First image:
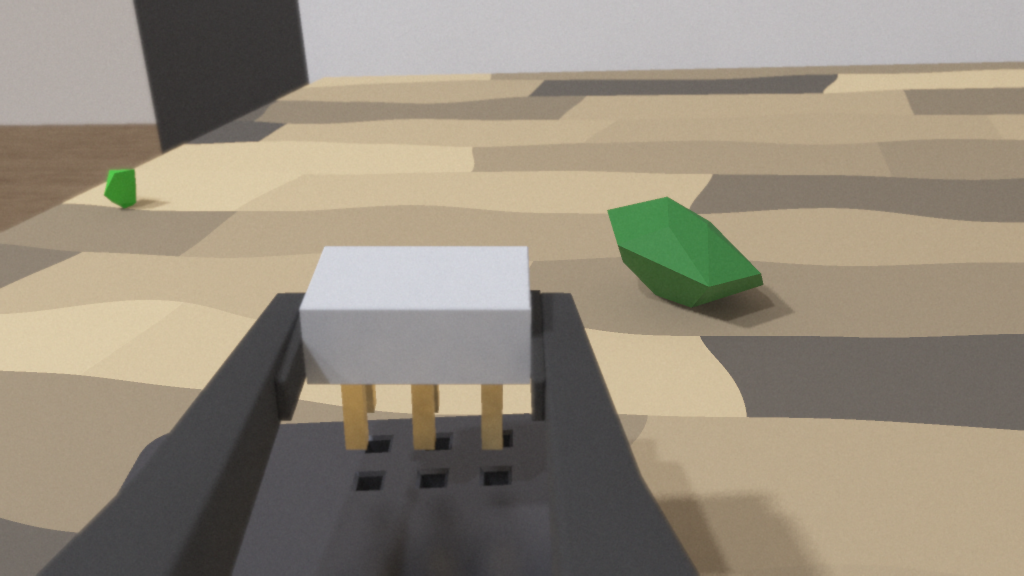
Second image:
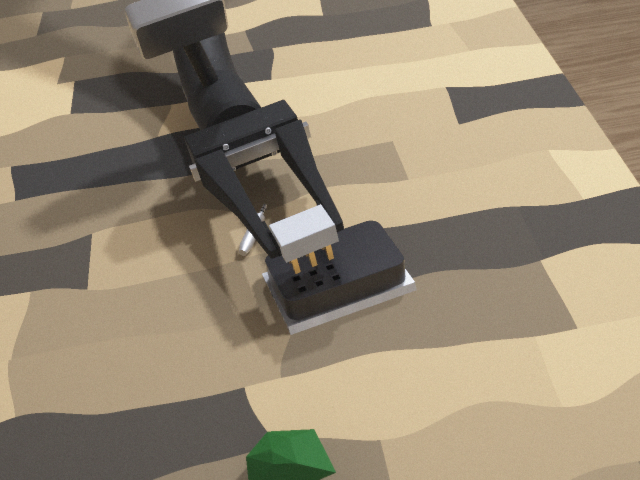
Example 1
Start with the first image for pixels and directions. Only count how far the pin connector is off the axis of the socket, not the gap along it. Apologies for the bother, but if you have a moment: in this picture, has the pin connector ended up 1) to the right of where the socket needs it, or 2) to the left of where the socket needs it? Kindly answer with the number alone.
2

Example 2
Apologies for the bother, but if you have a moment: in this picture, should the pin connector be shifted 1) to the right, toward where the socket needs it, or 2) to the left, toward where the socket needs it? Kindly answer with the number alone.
1

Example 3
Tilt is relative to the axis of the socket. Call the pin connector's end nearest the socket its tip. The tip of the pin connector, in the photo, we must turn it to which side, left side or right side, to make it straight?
right

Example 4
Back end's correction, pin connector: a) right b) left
b

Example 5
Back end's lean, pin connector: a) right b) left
a

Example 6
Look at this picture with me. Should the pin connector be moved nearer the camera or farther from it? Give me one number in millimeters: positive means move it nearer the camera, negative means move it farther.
-5.6 mm

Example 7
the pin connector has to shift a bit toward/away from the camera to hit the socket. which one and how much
away, 5.6 mm
